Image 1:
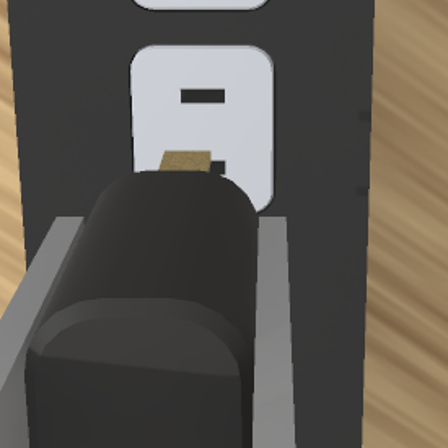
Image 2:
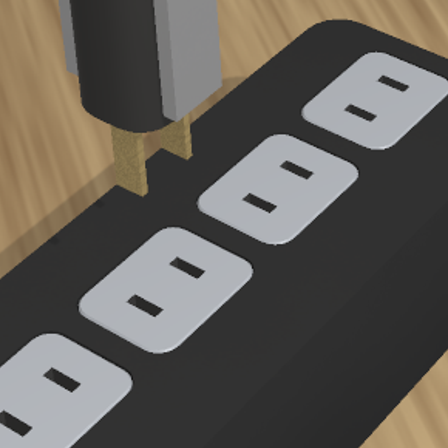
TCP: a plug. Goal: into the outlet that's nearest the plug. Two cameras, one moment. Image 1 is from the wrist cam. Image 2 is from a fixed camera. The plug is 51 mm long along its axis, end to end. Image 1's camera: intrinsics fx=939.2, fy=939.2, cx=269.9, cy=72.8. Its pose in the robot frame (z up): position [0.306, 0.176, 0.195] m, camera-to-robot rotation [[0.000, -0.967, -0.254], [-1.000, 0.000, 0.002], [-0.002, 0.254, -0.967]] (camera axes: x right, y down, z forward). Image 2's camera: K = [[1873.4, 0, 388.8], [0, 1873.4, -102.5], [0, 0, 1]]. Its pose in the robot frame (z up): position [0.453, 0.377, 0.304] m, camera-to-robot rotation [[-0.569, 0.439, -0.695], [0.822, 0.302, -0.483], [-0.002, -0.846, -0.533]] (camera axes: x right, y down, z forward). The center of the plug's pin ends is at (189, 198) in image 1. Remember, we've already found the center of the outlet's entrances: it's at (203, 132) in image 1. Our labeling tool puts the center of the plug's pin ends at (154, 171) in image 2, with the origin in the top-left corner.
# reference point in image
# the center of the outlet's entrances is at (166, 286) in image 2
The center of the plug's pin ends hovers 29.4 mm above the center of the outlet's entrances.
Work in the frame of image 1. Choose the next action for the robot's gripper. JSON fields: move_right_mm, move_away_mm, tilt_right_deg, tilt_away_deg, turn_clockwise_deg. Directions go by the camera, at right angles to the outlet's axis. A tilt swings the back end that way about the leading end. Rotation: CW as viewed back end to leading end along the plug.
{"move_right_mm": -0.1, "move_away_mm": 0.2, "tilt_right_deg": 0, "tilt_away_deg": 0, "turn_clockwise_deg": 0}
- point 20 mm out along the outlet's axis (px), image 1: (193, 174)
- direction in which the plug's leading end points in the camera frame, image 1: [0.00, -0.25, 0.97]
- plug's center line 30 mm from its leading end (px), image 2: (143, 42)
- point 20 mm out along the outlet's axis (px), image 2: (159, 209)
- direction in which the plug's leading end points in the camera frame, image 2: [0.00, 0.85, 0.53]
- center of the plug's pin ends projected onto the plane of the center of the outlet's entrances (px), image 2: (165, 286)
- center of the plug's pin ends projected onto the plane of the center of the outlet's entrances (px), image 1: (204, 131)
